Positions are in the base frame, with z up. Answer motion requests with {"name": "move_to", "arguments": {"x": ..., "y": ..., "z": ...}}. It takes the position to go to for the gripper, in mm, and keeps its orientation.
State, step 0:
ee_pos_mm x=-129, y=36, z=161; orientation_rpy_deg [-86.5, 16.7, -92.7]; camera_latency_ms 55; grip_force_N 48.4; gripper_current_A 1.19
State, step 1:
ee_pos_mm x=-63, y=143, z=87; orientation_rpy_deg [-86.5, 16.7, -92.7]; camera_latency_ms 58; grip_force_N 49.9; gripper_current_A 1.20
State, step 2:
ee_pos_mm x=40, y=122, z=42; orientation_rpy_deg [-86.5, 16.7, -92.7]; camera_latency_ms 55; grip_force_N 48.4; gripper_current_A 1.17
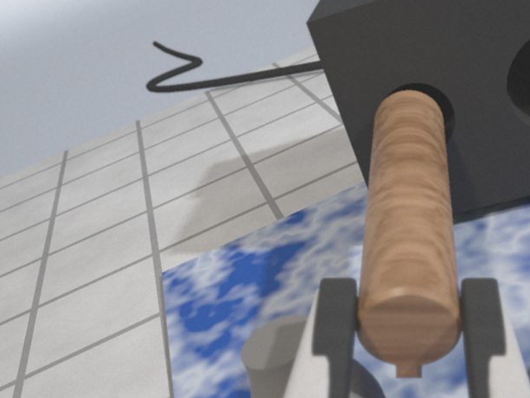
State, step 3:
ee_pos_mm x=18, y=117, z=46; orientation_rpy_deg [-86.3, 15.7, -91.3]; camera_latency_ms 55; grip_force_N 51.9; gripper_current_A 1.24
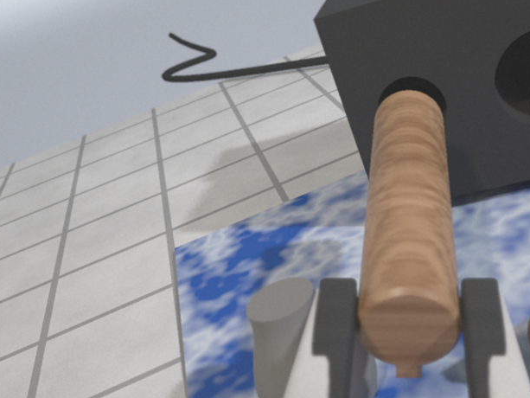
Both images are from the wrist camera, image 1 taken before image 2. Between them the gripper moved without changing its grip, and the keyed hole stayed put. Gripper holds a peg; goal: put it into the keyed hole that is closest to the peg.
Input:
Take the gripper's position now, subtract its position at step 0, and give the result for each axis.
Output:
x=147, y=81, z=-115
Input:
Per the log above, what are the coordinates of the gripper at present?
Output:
x=18, y=117, z=46
